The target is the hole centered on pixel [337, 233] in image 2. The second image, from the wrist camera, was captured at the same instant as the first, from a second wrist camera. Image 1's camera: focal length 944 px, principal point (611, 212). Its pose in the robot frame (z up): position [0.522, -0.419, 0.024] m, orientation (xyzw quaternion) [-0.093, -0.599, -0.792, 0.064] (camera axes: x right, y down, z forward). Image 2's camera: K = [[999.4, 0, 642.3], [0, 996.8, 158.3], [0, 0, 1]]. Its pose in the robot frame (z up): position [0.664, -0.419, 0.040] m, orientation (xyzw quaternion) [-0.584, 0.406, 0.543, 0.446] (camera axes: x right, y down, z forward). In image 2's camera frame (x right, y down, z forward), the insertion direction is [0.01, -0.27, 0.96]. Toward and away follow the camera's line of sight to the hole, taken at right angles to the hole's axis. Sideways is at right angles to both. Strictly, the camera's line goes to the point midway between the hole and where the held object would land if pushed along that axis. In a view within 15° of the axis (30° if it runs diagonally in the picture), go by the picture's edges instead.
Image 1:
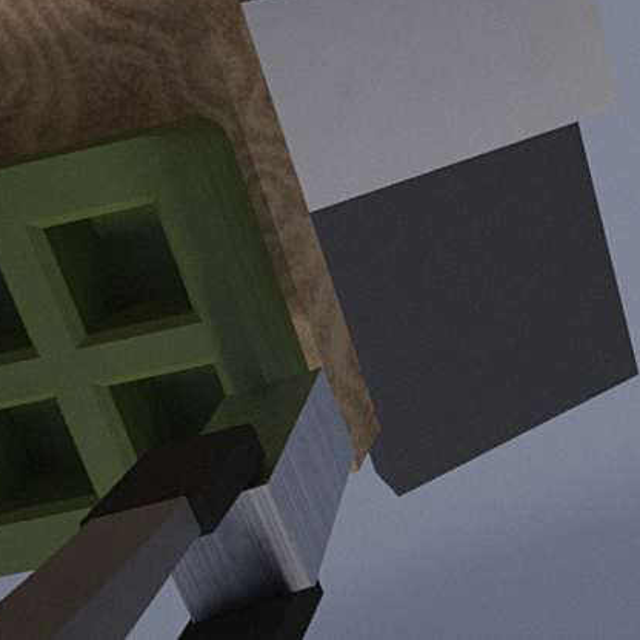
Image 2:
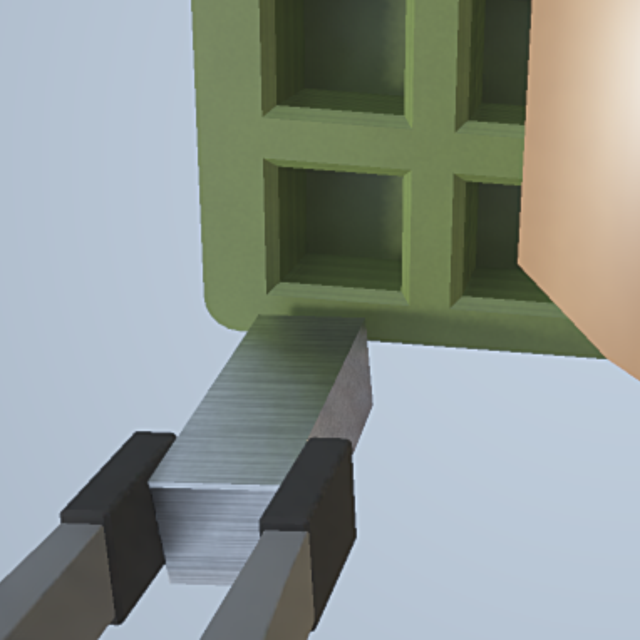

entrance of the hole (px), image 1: (175, 429)
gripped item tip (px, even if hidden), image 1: (292, 423)
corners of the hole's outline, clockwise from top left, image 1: (102, 390), (209, 367), (247, 466), (142, 488)
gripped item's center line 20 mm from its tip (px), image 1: (262, 487)
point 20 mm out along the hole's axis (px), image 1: (111, 498)
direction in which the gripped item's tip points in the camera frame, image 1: [-0.12, -0.23, 0.97]
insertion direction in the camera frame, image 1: [0.01, -0.27, 0.96]
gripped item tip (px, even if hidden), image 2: (317, 359)
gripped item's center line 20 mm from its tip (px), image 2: (272, 446)
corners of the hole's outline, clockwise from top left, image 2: (274, 169), (400, 179), (399, 295), (276, 286)
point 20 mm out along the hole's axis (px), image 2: (290, 287)
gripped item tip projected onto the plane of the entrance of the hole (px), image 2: (321, 353)
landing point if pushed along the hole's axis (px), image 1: (295, 418)

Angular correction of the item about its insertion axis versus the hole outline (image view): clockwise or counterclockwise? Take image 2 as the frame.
clockwise

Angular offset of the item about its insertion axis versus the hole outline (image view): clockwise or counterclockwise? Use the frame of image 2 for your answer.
counterclockwise

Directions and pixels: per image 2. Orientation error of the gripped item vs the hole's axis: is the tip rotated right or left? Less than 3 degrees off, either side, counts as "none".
none

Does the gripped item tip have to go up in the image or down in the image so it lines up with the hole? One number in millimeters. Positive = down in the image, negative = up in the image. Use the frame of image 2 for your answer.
-20

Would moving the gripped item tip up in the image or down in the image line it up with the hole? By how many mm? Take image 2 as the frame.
20 mm up

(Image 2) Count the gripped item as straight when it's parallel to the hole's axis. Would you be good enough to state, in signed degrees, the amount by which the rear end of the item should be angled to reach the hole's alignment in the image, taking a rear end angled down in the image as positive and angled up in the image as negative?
-7.7°

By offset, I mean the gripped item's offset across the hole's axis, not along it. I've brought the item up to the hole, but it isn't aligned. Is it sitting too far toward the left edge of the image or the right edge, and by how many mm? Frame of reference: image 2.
The left edge, 4 mm

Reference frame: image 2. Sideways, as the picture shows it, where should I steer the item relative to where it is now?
Further right

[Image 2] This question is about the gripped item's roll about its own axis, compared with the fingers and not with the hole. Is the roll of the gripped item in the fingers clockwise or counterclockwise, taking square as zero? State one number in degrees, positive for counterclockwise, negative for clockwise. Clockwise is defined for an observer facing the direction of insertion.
0.0

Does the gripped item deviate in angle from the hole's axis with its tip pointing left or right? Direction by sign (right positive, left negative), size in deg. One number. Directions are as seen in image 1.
-3.9

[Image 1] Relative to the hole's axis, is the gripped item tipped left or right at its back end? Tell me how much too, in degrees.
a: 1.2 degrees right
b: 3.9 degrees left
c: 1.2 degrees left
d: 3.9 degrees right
d
